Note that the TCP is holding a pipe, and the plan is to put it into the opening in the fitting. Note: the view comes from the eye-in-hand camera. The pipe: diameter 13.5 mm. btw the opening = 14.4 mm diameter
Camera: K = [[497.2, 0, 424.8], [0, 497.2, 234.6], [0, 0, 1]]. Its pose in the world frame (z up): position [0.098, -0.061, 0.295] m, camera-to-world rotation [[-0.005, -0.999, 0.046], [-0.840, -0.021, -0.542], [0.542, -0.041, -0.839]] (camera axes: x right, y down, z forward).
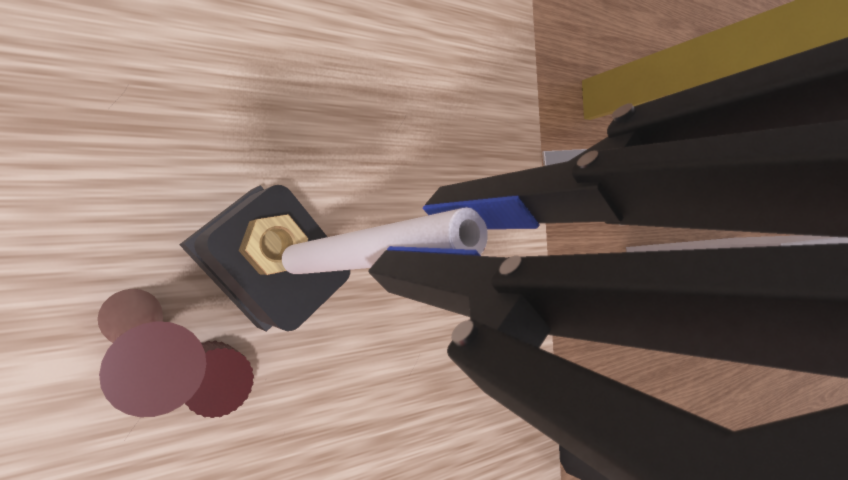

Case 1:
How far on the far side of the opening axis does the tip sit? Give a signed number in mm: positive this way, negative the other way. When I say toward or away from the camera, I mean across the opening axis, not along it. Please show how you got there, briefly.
Tip at (296, 259), opening at (278, 244)
Gap along the axis ≈ 3.1 mm
Pushed straight in, it lands at (294, 259)
Its miss has a component of 15.6 px away from the camera
Scale that way ≈ 2.19 px/mm
Offset = 15.6 / 2.19 = 7.1 mm
So: +7.1
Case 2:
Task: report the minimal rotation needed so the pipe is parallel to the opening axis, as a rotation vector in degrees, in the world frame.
[-3, -3, 0]
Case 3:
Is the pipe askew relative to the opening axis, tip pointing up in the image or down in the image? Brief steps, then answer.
Tip at (296, 259)
50 mm back along its center line: (347, 251)
If it were straight, that would be at (340, 259)
The difference has a component of 7.3 px up in the image
At about 2.71 px/mm, that's 7.3 / 2.71 = 2.7 mm
Its tail end leans asin(2.7 / 50) = 3° that way, so its tip points down in the image
So: Down
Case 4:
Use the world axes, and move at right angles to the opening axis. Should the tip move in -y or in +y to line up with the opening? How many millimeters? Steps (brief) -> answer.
Move down in the image ≈ -7.1 mm, along [-1.00, -0.04, 0.00]
Move away from the camera ≈ -7.1 mm, along [0.04, -1.00, 0.00]
y: -7.1 × -0.04 + -7.1 × -1.0 = 7.4 mm
So: +y, 7.4 mm
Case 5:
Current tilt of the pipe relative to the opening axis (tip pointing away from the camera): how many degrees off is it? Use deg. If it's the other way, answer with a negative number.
-3
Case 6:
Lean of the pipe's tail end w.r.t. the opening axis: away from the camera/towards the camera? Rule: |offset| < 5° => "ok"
ok
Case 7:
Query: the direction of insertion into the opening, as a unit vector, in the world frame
[0.00, 0.00, -1.00]
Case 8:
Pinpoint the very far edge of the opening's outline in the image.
(293, 243)
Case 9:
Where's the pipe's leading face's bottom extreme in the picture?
(297, 274)
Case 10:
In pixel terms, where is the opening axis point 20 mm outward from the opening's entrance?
(292, 243)
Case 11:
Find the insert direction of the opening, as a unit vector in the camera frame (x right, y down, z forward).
[-0.54, 0.04, 0.84]
